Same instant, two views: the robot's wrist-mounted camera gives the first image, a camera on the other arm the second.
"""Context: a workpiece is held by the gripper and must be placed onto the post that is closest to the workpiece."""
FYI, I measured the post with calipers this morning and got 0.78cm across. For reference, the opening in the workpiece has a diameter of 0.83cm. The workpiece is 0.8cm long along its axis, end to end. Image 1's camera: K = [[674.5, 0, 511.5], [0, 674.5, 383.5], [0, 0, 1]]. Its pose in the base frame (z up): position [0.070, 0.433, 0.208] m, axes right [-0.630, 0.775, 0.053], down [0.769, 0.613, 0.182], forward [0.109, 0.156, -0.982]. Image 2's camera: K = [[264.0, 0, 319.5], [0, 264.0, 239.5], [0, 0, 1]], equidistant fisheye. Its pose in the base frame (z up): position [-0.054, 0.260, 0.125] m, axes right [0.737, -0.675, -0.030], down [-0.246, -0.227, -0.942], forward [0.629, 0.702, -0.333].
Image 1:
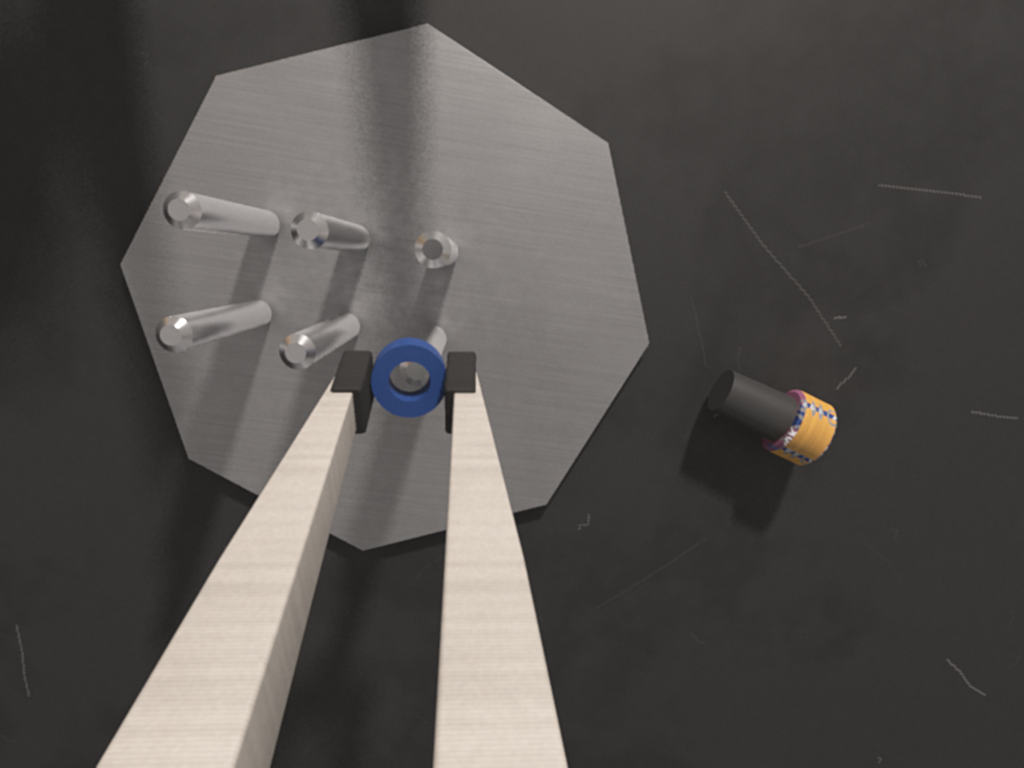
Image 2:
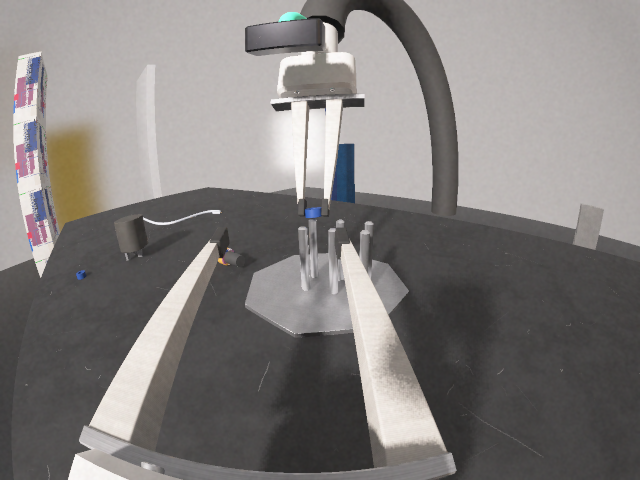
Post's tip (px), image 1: (416, 370)
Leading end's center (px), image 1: (409, 372)
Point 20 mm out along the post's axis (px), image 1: (407, 387)
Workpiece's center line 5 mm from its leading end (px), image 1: (409, 378)
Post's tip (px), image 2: (312, 218)
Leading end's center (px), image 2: (314, 216)
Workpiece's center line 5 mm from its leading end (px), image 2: (313, 211)
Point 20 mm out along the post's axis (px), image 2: (311, 197)
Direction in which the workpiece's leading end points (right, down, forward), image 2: [0.11, 0.97, 0.24]
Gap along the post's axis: 2.0 mm
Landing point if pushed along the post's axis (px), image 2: (314, 218)
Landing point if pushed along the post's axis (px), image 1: (410, 371)

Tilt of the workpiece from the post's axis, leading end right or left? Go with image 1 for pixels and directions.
Left

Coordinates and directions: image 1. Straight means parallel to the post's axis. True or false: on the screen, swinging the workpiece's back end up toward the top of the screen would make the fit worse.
False

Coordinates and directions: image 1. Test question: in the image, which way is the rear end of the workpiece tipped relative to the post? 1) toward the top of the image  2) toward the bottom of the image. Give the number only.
2

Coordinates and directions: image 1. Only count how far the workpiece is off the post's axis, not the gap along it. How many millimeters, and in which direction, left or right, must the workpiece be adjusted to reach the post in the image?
1.3 mm, right

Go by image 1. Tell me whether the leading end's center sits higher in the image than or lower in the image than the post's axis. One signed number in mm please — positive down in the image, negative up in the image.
0.2
